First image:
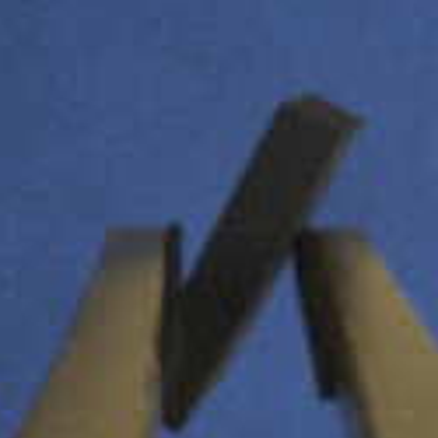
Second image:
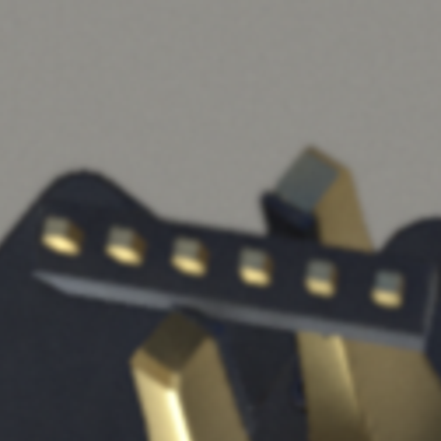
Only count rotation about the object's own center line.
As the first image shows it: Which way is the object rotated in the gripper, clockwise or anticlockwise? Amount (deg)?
27° clockwise

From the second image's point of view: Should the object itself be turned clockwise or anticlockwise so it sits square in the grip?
clockwise

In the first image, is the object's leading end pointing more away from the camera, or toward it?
away

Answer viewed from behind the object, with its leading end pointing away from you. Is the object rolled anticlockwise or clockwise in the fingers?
clockwise

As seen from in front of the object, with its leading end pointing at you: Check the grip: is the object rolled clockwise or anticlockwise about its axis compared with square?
anticlockwise
